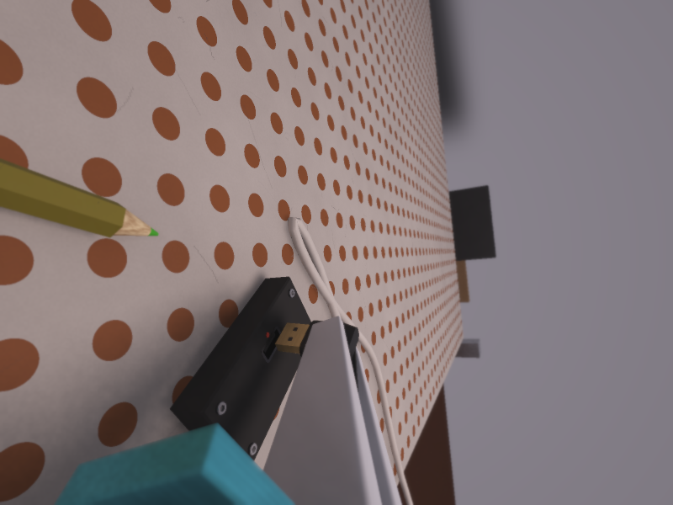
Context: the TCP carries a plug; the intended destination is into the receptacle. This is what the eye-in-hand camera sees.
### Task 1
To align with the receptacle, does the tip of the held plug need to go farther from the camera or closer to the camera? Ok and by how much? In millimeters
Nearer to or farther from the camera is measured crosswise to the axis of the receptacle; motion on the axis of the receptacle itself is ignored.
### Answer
Closer, 3.3 mm
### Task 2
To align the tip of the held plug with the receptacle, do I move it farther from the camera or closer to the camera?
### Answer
Closer
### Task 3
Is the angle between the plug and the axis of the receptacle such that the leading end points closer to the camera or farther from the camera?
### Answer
Closer
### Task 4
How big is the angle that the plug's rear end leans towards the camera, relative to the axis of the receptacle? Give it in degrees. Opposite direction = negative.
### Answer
-4.6
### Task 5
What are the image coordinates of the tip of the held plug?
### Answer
(282, 336)
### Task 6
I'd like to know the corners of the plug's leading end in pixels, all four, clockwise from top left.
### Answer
(286, 322), (289, 329), (277, 351), (274, 344)
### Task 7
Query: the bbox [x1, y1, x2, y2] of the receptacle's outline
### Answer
[262, 328, 281, 360]
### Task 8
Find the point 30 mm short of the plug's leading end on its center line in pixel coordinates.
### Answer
(349, 343)
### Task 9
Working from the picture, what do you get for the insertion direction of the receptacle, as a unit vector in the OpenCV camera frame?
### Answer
[-0.90, 0.10, 0.42]
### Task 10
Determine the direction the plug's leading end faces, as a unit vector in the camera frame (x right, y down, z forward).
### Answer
[-0.93, 0.00, 0.37]
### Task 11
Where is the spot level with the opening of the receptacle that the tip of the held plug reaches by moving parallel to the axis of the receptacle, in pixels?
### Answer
(277, 336)
